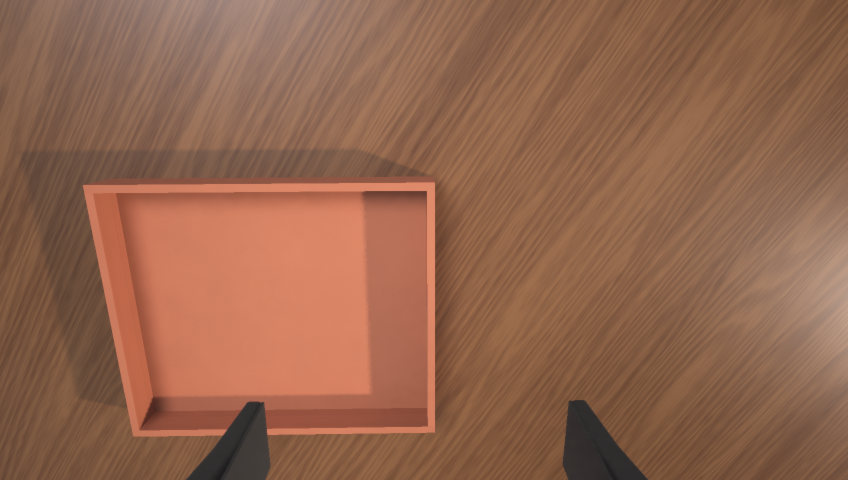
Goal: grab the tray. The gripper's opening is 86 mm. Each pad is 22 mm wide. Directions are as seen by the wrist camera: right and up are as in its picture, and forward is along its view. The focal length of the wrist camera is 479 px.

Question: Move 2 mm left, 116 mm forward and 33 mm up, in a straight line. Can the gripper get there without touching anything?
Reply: Yes

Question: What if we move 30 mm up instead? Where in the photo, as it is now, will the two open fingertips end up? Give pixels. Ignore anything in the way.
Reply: (267, 329) and (565, 329)

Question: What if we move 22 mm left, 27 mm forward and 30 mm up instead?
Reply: (229, 316) and (479, 316)

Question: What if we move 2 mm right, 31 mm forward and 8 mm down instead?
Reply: (303, 421) and (545, 420)

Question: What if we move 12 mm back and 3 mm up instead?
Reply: (253, 441) and (578, 439)

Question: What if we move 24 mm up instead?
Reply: (267, 350) and (565, 349)
